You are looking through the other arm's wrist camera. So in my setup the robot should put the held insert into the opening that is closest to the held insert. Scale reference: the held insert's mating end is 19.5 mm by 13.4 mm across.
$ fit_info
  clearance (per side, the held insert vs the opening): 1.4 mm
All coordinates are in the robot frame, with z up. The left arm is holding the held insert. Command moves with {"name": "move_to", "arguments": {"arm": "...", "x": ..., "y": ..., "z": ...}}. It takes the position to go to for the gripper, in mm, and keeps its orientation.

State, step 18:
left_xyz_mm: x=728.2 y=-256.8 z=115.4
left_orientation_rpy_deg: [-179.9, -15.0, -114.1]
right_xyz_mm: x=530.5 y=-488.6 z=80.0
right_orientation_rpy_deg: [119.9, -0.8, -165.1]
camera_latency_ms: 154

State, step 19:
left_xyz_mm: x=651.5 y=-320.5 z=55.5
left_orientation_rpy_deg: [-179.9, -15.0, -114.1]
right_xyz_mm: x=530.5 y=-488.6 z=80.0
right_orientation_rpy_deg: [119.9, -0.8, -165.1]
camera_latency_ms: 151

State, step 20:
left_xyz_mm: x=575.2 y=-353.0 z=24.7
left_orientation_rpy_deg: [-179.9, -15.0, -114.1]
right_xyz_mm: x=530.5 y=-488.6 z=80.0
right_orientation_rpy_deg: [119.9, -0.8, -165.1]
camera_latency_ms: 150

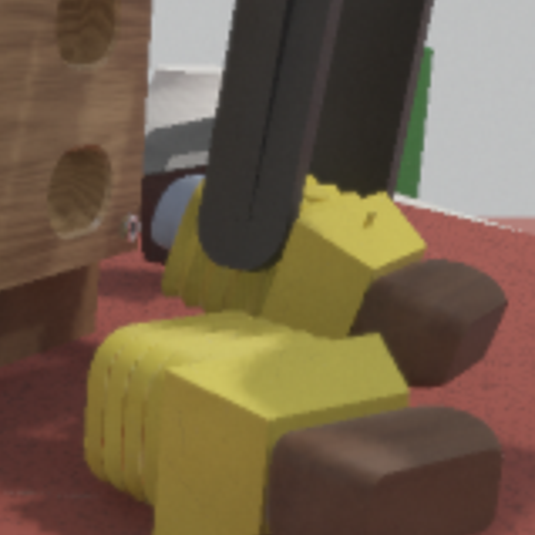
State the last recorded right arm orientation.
[119.9, -0.8, -165.1]
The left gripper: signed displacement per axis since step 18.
x=-153.0 y=-96.2 z=-90.7
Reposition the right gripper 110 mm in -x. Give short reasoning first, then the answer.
Now at x=530.5 y=-488.6 z=80.0
Move by x=-110.0 y=0.0 z=0.0
x: 530.5 - 110.0 = 420.5
y: -488.6 + 0.0 = -488.6
z: 80.0 + 0.0 = 80.0
=> {"name": "move_to", "arguments": {"arm": "right", "x": 420.5, "y": -488.6, "z": 80.0}}
